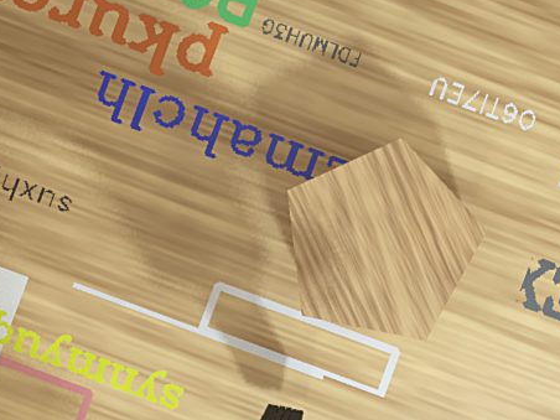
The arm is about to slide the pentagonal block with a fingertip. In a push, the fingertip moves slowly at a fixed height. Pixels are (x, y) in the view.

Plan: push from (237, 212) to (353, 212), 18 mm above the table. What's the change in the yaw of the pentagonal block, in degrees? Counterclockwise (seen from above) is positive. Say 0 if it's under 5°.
-22
